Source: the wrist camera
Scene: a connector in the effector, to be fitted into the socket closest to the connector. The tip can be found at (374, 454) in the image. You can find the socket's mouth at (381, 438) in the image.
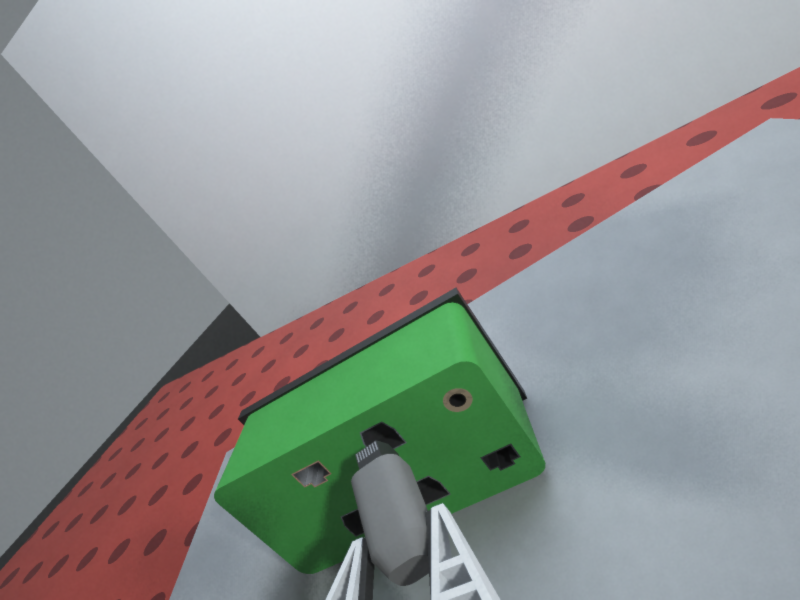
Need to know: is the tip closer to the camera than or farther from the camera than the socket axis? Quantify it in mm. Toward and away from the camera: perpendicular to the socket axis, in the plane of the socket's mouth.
2 mm closer

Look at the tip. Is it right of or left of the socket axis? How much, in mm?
2 mm left

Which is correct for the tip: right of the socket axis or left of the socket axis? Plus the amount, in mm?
2 mm left

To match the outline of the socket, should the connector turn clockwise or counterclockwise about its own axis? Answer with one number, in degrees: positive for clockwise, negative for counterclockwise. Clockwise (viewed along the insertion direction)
-1

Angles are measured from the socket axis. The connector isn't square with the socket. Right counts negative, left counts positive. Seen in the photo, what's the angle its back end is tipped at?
-18°

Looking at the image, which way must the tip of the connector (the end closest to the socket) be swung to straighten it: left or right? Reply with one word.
right

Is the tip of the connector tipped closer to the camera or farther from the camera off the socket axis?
Closer
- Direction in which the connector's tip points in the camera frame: [-0.30, -0.50, 0.81]
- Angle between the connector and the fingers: 18°
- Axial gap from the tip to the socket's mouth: 10 mm
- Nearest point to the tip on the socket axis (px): (380, 458)
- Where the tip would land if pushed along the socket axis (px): (376, 435)
